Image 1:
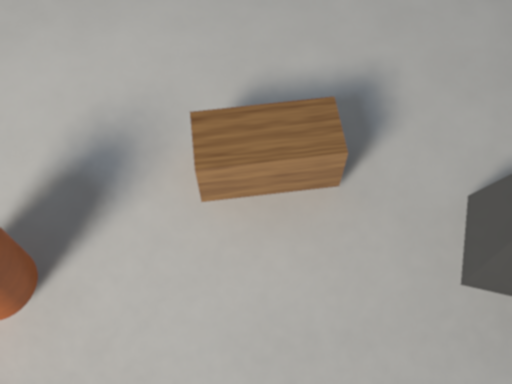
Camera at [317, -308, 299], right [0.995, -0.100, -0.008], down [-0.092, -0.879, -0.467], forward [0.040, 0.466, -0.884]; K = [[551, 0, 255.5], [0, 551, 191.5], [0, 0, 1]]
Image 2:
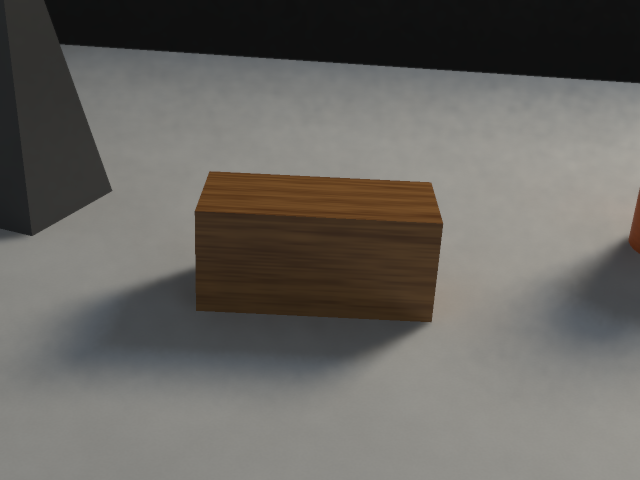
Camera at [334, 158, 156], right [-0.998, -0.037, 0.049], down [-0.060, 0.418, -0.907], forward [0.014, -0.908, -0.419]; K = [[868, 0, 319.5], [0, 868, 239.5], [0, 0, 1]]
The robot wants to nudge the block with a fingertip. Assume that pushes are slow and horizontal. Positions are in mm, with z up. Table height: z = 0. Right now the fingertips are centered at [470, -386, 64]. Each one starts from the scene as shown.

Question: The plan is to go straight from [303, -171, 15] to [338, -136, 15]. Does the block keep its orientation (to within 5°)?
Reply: No

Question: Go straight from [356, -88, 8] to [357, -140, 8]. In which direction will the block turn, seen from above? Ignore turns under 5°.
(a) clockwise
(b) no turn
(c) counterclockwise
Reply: a

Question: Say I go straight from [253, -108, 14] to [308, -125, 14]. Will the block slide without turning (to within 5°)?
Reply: Yes.

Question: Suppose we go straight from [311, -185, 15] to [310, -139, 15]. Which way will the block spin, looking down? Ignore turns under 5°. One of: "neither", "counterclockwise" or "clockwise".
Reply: clockwise

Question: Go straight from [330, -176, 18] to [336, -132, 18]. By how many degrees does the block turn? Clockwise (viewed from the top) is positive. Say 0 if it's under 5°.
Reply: 24

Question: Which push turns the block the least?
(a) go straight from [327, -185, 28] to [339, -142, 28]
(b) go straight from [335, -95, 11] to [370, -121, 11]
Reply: (a)

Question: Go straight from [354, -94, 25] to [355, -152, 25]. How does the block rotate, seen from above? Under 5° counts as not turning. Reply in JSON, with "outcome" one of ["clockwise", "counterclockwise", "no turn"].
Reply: {"outcome": "clockwise"}

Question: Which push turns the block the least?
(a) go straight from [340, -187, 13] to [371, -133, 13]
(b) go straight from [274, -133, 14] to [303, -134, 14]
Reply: (b)
